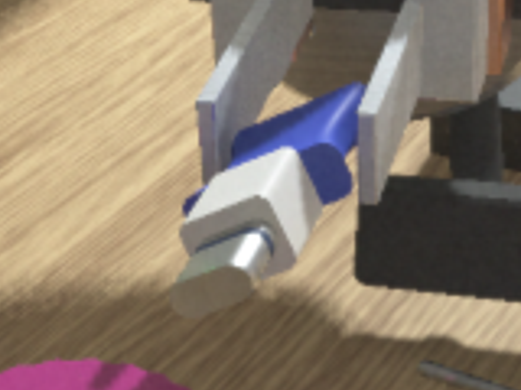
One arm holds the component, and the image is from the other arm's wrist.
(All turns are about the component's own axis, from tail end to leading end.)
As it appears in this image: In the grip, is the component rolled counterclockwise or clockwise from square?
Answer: counterclockwise
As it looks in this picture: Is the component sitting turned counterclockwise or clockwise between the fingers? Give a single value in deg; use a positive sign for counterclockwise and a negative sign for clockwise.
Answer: 26.4
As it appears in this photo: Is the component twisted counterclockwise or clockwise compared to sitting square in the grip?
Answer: counterclockwise
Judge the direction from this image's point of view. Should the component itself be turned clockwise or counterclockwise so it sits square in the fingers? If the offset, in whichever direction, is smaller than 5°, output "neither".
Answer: clockwise
